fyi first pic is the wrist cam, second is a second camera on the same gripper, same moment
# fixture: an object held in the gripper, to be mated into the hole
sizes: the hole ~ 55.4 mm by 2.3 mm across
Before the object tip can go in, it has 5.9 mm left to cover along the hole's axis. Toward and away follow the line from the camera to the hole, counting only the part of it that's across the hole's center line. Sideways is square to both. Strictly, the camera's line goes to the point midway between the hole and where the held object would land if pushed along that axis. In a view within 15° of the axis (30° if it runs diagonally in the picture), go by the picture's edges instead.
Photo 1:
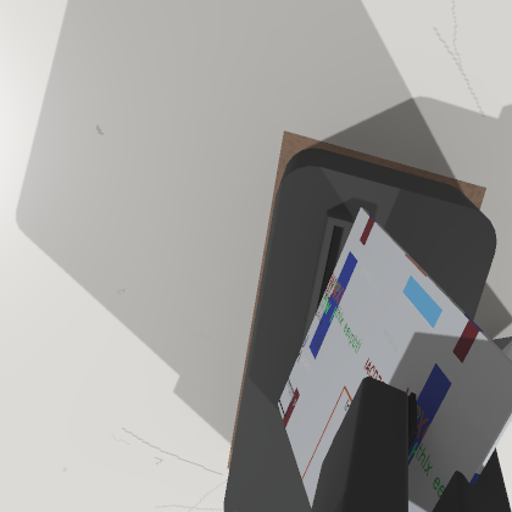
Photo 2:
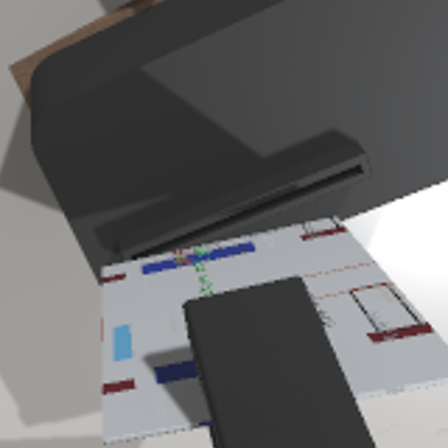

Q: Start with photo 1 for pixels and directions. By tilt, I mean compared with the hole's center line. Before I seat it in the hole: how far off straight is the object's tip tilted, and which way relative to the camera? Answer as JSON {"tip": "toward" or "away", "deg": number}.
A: {"tip": "toward", "deg": 3}
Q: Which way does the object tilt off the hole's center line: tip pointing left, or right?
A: Left
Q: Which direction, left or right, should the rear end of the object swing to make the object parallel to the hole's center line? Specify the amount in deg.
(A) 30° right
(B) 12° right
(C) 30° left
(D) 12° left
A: D
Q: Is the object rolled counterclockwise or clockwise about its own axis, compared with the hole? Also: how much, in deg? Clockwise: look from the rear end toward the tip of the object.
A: Clockwise, 11°
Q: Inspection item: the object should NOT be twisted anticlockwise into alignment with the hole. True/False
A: False
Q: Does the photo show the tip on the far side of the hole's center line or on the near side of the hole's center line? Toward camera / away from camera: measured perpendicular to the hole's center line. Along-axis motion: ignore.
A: Near side
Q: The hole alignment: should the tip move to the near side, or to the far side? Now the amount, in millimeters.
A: Far side, 8 mm
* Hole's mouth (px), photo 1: (316, 333)
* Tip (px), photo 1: (318, 311)
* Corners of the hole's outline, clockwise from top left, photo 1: (334, 225), (343, 228), (300, 426), (292, 425)
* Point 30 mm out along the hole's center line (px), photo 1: (314, 381)
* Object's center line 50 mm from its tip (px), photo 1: (373, 415)
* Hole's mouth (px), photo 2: (242, 216)
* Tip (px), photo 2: (216, 244)
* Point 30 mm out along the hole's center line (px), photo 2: (270, 282)
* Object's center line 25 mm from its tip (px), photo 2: (229, 279)
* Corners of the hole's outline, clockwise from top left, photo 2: (130, 256), (359, 164), (362, 173), (134, 263)
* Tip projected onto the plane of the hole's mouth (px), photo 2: (212, 232)
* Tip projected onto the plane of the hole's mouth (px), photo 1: (318, 304)
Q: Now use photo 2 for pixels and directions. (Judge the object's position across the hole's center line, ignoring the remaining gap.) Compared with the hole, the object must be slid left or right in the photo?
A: Right
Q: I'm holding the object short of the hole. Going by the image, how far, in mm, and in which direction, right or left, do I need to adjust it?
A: 8 mm, right
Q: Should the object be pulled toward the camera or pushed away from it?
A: pulled
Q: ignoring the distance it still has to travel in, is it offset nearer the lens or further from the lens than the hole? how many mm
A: further from the lens, 1 mm
